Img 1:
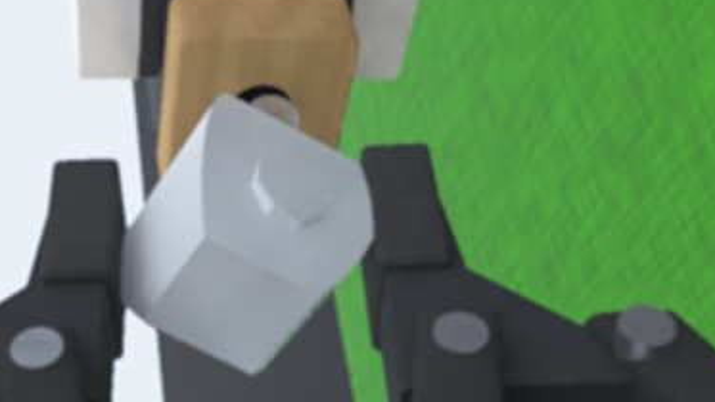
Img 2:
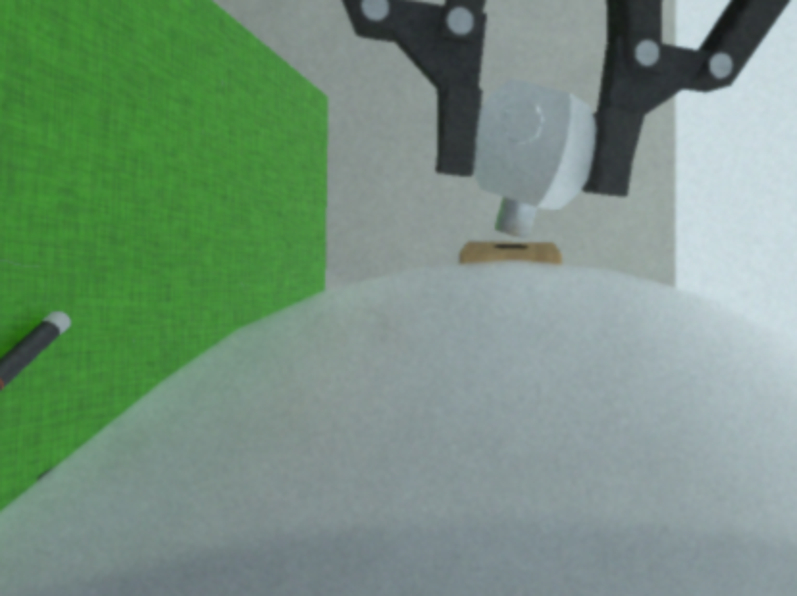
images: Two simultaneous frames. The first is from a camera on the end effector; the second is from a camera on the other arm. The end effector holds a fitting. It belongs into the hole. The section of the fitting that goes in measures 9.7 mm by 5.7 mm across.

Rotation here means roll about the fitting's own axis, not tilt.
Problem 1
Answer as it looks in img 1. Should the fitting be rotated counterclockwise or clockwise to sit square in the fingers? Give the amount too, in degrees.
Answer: Counterclockwise, 31°
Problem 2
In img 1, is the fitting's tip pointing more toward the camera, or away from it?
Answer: Away
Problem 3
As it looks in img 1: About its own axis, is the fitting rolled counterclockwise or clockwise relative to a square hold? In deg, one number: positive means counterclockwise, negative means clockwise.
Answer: -31
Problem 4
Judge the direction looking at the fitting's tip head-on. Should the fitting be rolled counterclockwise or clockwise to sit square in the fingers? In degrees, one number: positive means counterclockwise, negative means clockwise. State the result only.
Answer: -31
